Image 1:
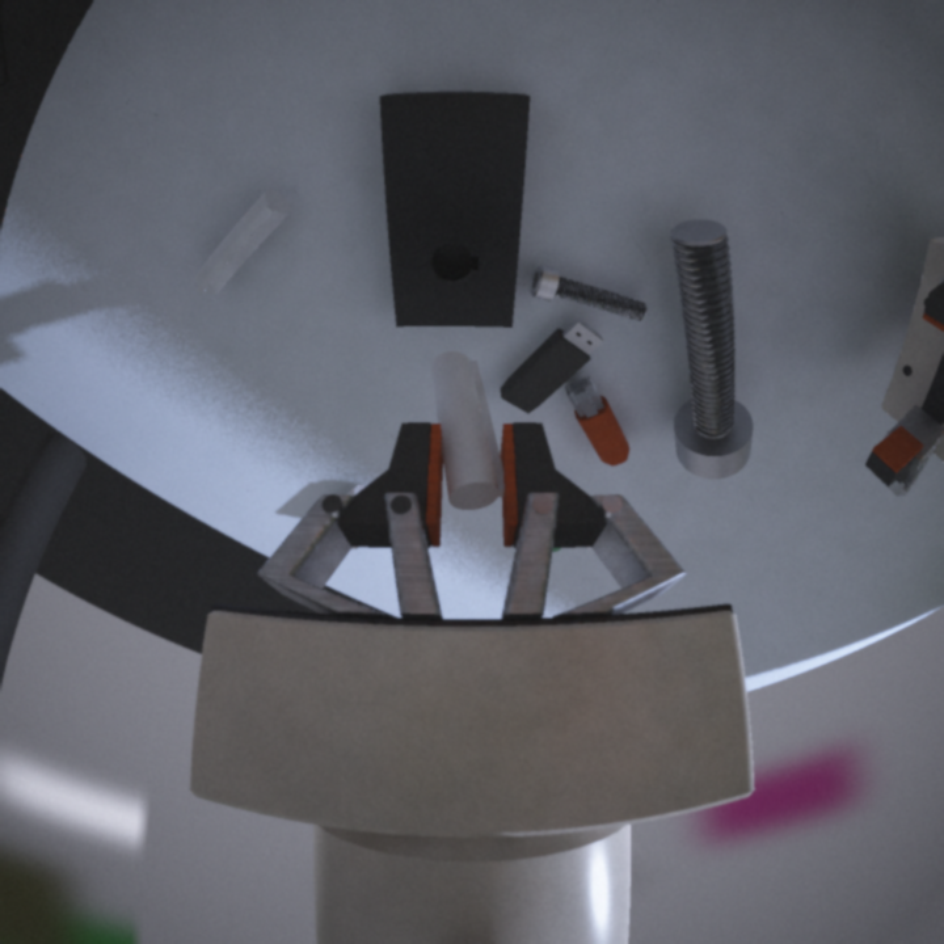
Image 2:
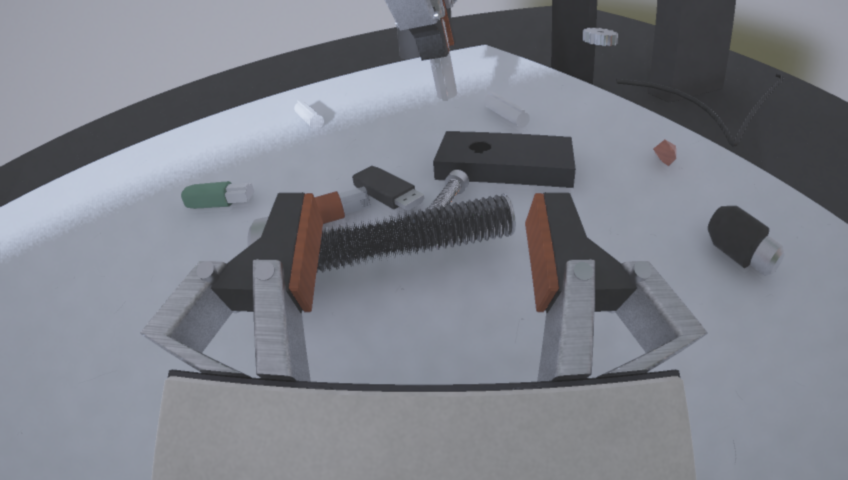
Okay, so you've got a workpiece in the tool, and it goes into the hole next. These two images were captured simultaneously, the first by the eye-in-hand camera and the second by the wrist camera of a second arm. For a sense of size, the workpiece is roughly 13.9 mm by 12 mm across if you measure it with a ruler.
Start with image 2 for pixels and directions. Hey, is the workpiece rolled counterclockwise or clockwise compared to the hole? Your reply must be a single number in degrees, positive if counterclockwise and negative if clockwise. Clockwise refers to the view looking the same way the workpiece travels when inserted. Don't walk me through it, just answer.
1

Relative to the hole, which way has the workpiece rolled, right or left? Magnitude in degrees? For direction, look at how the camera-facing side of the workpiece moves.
1 degree right

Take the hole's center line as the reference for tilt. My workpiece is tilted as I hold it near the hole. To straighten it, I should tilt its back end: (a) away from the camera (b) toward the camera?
a

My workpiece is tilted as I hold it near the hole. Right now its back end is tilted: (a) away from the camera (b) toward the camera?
b

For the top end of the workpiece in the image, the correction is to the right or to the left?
right

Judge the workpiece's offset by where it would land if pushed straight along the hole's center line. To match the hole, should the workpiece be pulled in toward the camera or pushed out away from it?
Pulled in

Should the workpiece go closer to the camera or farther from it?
Closer

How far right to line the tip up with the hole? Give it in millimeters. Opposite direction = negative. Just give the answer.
18.1

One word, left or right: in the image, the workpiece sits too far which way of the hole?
left
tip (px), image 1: [450, 366]
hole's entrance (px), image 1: [452, 263]
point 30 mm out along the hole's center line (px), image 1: [448, 306]
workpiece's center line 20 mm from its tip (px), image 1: [459, 415]
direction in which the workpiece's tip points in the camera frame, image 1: [-0.15, -0.81, 0.57]
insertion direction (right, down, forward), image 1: [0.00, -0.77, 0.64]
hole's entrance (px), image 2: [480, 146]
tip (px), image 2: [447, 94]
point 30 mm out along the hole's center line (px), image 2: [478, 100]
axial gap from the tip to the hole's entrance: 33.8 mm
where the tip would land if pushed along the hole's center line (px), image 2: [450, 145]
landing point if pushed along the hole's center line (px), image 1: [453, 310]
